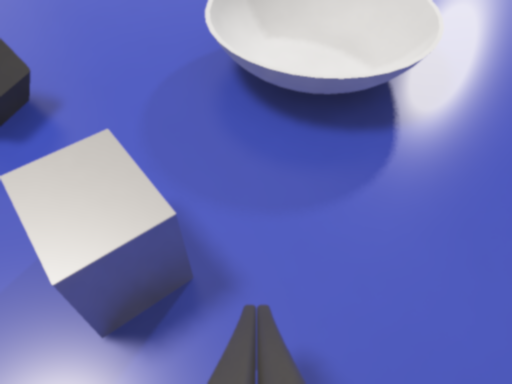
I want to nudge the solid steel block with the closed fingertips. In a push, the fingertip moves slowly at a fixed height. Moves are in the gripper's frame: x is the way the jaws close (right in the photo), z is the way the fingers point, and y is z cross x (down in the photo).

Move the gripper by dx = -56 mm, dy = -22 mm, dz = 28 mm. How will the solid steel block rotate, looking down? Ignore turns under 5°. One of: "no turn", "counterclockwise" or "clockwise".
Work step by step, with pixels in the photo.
The push goes from (256, 320) to (118, 234).
In the photo, it goes mostly left.
The center of mass is at (105, 231). Projected to the push's height, it's at (97, 218).
The push's line passes through the center of mass.
Pushing left, through the center of mass, slides it with almost no turn.
Answer: no turn
